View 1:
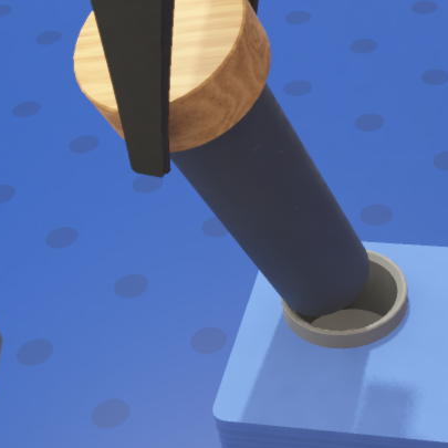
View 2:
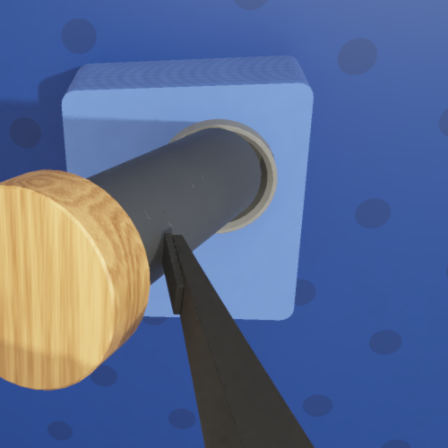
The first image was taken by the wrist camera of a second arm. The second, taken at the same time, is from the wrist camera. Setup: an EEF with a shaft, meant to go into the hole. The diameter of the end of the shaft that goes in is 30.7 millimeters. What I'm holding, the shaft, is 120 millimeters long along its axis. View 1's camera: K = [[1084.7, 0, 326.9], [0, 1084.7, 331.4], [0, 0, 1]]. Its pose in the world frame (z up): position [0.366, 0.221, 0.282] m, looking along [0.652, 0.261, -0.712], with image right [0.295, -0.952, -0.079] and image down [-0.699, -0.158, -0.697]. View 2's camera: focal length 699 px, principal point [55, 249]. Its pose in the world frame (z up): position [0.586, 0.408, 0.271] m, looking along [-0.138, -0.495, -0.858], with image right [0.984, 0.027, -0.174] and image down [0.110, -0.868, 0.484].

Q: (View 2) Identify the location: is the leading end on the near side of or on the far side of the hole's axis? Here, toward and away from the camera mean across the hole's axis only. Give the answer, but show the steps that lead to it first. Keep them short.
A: View 2: leading end at [216, 172], hole at [215, 182]
View 1: leading end at [325, 275], hole at [343, 288]
Let g be the gap along the axis, d the offset away from view 2's camera, and s the offset to the right in view 2
s ≈ 0.4 mm
In view 2 it looks -3.0 mm out along the axis: 0.4 g + 0.92 d = -3.0
In view 1 it looks 4.8 mm out along the axis: 0.73 g - 0.11 d + 0.68 s = 4.8
Solving: g = 5.4 mm, d = -5.6 mm
Final answer: Near side
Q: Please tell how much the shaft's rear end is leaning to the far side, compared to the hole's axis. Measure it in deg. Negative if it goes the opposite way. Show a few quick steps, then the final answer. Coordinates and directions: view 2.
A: Leading end at [216, 172]
50 mm back along its center line: [157, 208]
If it were straight, that would be at [221, 244]
The difference has a component of 33.3 px to the near side
At about 3.23 px/mm, that's 33.3 / 3.23 = 10.3 mm
Its rear end leans asin(10.3 / 50) = 12° that way, so its leading end points to the far side
Final answer: -12
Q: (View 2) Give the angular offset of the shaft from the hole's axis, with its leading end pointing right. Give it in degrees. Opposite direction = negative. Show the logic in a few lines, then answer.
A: Leading end at [216, 172]
50 mm back along its center line: [157, 208]
If it were straight, that would be at [221, 244]
The difference has a component of 61.0 px left
At about 3.69 px/mm, that's 61.0 / 3.69 = 16.5 mm
Its rear end leans asin(16.5 / 50) = 19° that way, so its leading end points right
Final answer: 19
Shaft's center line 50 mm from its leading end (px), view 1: [268, 194]
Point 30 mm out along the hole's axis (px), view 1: [336, 216]
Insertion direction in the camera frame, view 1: [0.08, 0.70, 0.71]
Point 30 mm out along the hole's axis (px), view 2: [218, 221]
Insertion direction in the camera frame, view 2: [0.17, -0.48, 0.86]
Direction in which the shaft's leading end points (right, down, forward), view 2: [0.51, -0.28, 0.81]
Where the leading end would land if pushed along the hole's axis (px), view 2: [216, 166]
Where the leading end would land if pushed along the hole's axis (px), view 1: [326, 287]
